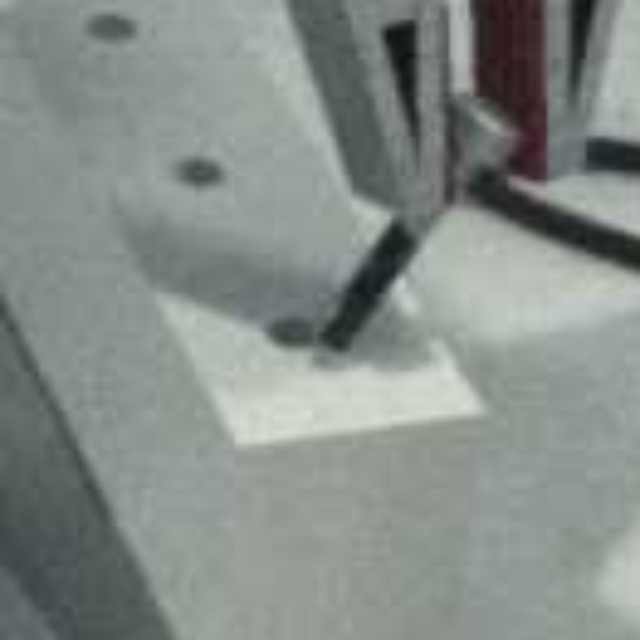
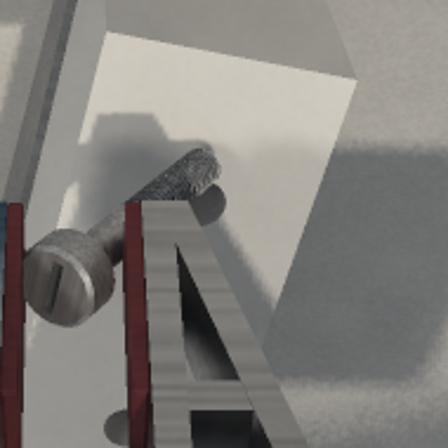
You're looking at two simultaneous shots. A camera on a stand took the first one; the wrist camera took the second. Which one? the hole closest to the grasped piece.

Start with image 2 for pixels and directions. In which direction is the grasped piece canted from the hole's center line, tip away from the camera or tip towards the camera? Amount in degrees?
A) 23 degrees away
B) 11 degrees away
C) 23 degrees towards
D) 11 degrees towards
B
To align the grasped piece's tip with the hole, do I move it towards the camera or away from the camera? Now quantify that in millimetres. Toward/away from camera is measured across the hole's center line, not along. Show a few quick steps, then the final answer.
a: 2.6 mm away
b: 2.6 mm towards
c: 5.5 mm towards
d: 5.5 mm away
Image 2: tip at [203, 166], hole at [198, 203]
Image 1: tip at [327, 344], hole at [295, 334]
Let g be the gap along the axis, d the offset away from image 2's camera, and s the offset to the right in image 2
s ≈ 1.0 mm
In image 2 it looks -3.5 mm out along the axis: 0.55 g + 0.84 d - 0.01 s = -3.5
In image 1 it looks -0.8 mm out along the axis: 0.84 g + 0.39 d - 0.38 s = -0.8
Solving: g = 2.1 mm, d = -5.5 mm
So: d
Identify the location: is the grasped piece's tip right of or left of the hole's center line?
Right
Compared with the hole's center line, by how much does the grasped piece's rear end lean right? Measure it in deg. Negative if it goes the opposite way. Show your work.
Tip at [203, 166]
20 mm back along its center line: [96, 252]
If it were straight, that would be at [223, 288]
The difference has a component of 119.7 px left
At about 11.69 px/mm, that's 119.7 / 11.69 = 10.2 mm
Its rear end leans asin(10.2 / 20) = 31° that way, so its tip points right
So: -31
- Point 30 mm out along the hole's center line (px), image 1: [319, 57]
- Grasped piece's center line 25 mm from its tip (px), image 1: [478, 130]
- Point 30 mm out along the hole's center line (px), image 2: [228, 402]
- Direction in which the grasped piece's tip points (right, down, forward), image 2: [0.54, -0.35, 0.76]
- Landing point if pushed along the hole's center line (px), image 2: [201, 154]
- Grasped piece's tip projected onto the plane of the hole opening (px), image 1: [326, 364]
